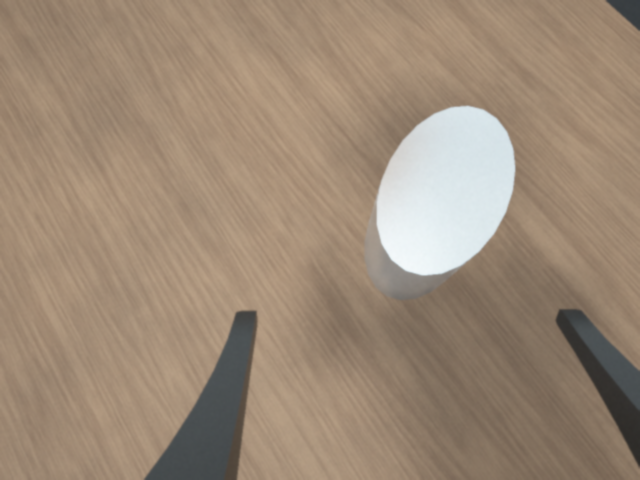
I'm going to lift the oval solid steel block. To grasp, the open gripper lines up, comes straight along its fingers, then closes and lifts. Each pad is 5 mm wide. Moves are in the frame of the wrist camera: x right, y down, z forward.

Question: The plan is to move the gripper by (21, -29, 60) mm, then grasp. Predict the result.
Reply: It's held firmly, and lifts cleanly.

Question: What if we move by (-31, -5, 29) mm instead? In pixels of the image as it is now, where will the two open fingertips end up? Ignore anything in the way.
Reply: (170, 285) and (411, 284)

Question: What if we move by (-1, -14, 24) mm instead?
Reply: (265, 257) and (514, 256)

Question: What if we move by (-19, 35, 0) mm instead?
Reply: (179, 456) and (480, 454)

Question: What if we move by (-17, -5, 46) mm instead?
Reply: (224, 279) and (440, 278)

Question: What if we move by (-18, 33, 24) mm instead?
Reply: (208, 414) and (457, 412)

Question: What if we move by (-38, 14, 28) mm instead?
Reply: (145, 345) and (387, 343)
